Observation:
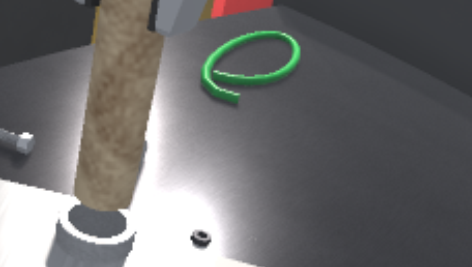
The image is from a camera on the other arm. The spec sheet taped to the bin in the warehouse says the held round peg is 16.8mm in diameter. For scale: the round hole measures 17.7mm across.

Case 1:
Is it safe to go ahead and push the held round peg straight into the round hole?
Yes. It's lined up and straight, so guide it straight in.
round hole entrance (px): (97, 219)
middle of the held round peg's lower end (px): (102, 194)
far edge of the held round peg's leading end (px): (105, 179)
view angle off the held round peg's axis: 57.4°
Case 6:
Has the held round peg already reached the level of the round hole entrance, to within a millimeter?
no
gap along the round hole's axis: 8.8 mm
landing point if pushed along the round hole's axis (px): (97, 219)
